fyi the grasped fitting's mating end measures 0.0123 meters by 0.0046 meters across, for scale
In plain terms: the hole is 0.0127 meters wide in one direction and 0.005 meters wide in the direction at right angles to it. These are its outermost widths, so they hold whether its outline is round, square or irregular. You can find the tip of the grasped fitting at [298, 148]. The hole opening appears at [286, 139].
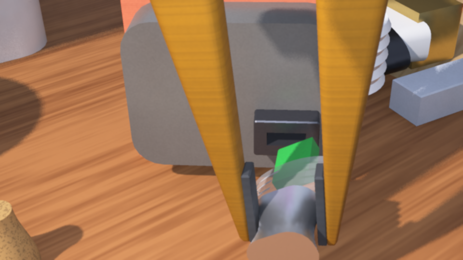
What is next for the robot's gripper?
Tilt the grasped fitting's tail end 6 degrees to the right and 2 degrees nearer to the camera, pivoting on its tip. Roll it 30 degrees clockwise, as seen from its tail end. Move the grasped fitting 4 mm to the left and 1 mm further from the camera. Then guide it straight in.

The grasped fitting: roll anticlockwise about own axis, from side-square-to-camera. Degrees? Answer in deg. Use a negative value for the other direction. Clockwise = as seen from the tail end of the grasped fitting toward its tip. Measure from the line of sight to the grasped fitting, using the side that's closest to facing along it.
35

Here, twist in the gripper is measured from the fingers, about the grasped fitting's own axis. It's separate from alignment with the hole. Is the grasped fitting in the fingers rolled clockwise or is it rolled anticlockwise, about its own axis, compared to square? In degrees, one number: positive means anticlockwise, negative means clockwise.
24

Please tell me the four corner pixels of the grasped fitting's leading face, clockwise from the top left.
[279, 149], [312, 137], [318, 147], [285, 159]

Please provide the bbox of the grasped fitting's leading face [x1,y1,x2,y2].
[279, 137, 318, 159]

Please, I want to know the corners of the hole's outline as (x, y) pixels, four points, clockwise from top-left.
[266, 132], [306, 133], [305, 146], [266, 145]

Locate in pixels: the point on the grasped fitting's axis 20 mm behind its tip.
[292, 189]

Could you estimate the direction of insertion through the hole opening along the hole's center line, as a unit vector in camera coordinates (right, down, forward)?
[0.08, -0.55, 0.83]

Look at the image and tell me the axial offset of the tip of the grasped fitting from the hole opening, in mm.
6 mm

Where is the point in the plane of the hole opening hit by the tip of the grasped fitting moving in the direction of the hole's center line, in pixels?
[298, 137]
